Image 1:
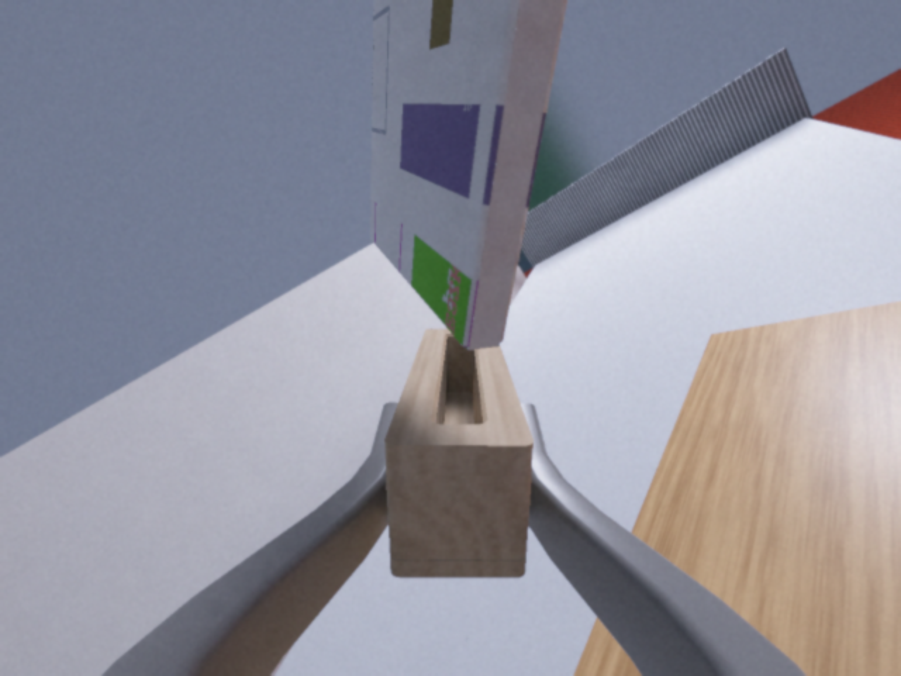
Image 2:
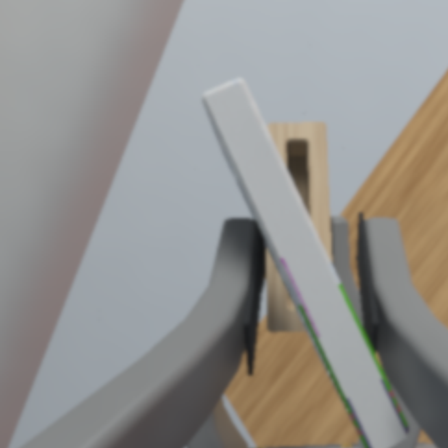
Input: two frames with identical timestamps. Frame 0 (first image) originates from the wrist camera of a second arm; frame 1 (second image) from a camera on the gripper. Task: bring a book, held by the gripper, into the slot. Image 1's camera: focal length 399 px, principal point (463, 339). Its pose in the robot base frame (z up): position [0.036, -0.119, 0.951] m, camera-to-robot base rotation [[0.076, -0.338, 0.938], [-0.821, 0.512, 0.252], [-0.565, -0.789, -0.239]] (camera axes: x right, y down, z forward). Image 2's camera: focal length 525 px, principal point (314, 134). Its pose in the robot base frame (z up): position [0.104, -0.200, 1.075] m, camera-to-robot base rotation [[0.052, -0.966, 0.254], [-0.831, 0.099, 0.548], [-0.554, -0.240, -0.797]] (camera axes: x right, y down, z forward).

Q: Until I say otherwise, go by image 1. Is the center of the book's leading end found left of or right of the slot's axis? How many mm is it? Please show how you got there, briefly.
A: Leading end at (419, 279), slot at (459, 364)
Gap along the axis ≈ 20.5 mm
Pushed straight in, it lands at (421, 374)
Its miss has a component of 38.7 px left
Scale that way ≈ 4.44 px/mm
Offset = 38.7 / 4.44 = 8.7 mm
So: 8.7 mm left
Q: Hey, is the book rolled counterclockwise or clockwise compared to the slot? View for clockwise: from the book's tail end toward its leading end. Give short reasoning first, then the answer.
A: Across its leading end, its midline runs from (405, 279) to (432, 279)
Matched to the slot, that would run from (405, 277) to (433, 281)
So it's rolled about 25° counterclockwise
So: Counterclockwise
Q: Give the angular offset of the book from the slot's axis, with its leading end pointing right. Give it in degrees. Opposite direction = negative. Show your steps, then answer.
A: Leading end at (419, 279)
30 mm back along its center line: (431, 111)
If it were straight, that would be at (416, 116)
The difference has a component of 16.7 px right
At about 5.66 px/mm, that's 16.7 / 5.66 = 3.0 mm
Its tail end leans asin(3.0 / 30) = 6° that way, so its leading end points left
So: -6
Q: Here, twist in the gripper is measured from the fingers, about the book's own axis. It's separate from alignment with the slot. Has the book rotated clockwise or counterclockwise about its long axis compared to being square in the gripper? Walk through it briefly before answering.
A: Across its leading end, its midline runs from (405, 279) to (432, 279)
Square in the fingers, that would run from (405, 277) to (433, 281)
So it's rolled about 26° counterclockwise
So: Counterclockwise
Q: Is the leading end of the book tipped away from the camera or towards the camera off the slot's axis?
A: Away
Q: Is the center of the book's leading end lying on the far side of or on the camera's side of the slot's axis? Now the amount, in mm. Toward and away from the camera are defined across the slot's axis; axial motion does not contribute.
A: 6.3 mm to the camera's side
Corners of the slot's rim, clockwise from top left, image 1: (447, 333), (473, 334), (483, 422), (434, 422)
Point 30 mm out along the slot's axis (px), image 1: (460, 231)
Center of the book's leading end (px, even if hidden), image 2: (271, 229)
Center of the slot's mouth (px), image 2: (298, 219)
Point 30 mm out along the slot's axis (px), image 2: (298, 201)
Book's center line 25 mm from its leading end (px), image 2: (276, 235)
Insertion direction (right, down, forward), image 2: [-0.02, 0.34, 0.94]
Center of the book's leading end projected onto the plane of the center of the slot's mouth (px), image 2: (274, 239)
